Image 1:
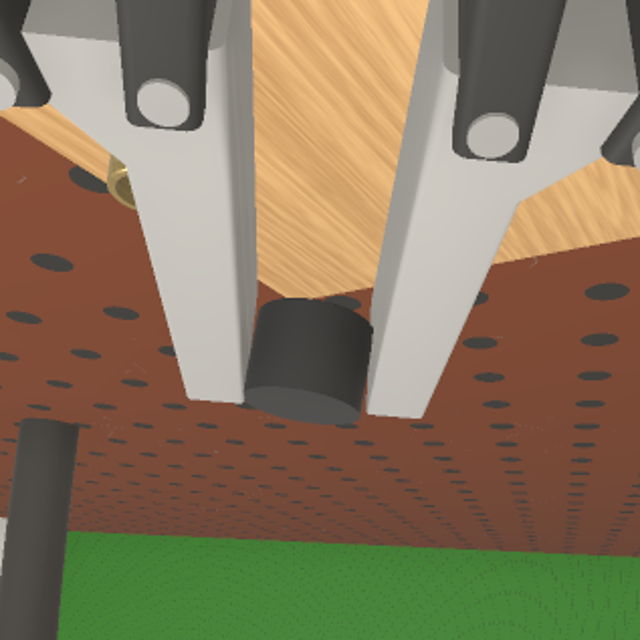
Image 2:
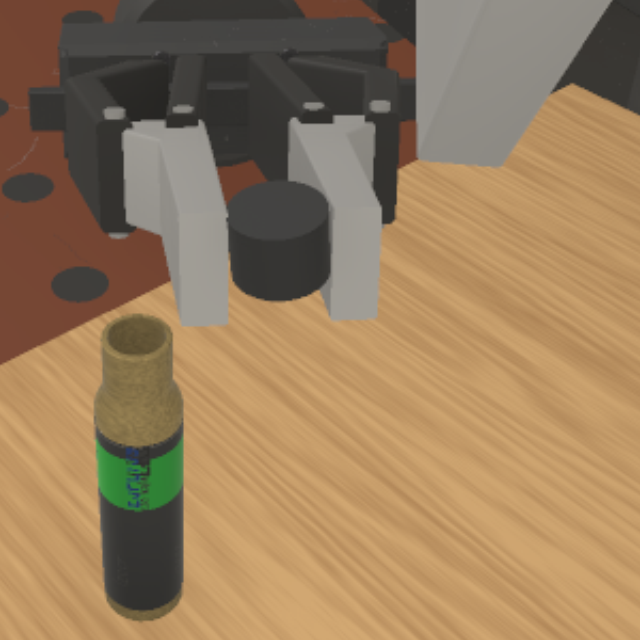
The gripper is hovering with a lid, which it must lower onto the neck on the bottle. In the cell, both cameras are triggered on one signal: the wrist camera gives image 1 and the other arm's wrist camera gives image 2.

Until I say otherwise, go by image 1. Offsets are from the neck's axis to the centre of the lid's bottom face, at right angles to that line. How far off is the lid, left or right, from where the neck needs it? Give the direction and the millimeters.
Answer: 27.1 mm right

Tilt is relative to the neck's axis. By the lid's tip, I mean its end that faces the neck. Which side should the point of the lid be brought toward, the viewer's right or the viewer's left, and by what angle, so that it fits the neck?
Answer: The viewer's left, 5.8°
